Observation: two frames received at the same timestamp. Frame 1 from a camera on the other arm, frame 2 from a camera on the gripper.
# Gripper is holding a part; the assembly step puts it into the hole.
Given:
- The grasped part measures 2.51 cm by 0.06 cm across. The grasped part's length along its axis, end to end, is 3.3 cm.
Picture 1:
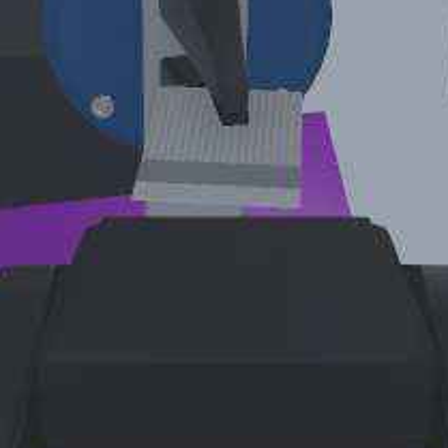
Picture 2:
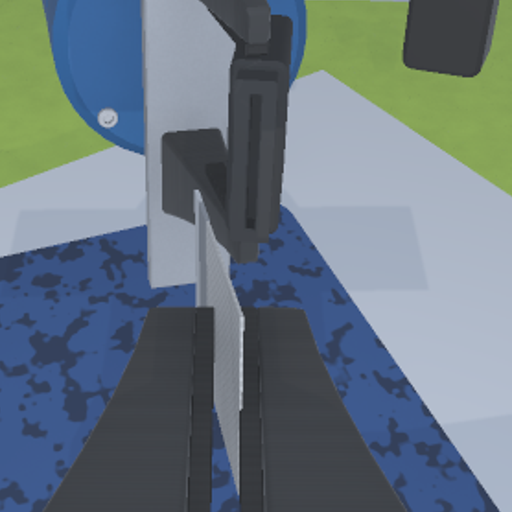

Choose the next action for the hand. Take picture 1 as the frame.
Tilt the part's rear end 3° left and 16° away from the camera, pivoting on its leading end. Shift the part 2.8 mm right and 6.0 mm toward the camera. Then guide it straight in.
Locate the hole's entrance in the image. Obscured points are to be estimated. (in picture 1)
(235, 244)
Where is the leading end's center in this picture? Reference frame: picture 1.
(215, 202)
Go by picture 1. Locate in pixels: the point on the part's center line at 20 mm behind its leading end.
(225, 129)
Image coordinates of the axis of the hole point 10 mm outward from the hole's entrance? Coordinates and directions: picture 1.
(235, 212)
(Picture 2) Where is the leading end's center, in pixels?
(197, 266)
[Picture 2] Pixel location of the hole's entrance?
(252, 165)
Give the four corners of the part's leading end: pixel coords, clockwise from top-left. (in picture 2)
(194, 192), (198, 192), (200, 334), (196, 335)
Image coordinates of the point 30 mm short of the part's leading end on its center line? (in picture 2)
(235, 394)
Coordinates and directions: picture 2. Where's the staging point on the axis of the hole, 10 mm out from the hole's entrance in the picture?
(248, 192)
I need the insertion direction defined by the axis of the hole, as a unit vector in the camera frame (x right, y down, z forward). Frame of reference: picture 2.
[0.12, -0.48, 0.87]
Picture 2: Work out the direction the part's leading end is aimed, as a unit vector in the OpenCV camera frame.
[-0.16, -0.43, 0.89]
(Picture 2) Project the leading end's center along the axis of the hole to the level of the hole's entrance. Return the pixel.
(218, 178)
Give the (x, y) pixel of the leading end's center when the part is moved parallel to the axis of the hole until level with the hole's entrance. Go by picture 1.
(210, 289)
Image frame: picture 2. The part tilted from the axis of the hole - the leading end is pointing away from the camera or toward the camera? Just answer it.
Away
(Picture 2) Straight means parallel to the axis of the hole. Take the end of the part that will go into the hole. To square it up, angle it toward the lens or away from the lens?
Toward the lens
